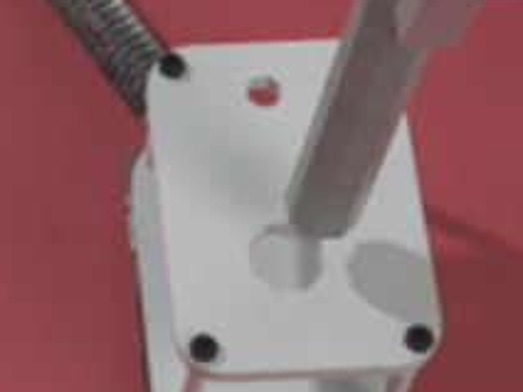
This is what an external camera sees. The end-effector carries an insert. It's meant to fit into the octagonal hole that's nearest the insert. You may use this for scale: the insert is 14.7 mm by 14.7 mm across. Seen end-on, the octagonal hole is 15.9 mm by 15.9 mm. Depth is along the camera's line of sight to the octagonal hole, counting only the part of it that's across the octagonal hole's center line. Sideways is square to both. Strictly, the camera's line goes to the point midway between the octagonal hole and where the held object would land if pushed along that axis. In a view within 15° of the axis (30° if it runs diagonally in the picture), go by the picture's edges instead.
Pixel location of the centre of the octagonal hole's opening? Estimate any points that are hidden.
[286, 257]
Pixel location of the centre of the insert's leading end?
[320, 211]
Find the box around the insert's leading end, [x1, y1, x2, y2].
[289, 186, 351, 237]
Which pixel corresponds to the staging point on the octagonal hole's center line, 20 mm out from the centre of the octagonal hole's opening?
[300, 214]
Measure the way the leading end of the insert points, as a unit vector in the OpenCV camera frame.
[-0.04, 0.56, 0.83]
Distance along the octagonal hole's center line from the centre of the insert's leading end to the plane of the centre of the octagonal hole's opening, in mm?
13 mm
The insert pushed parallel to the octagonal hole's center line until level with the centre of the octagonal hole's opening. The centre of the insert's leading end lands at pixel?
[311, 238]
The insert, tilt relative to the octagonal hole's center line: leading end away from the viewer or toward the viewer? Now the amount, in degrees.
7° toward
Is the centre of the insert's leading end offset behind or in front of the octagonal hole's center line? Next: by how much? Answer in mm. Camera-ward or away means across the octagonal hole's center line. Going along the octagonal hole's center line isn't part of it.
6 mm behind
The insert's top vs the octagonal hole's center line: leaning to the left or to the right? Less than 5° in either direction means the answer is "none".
none
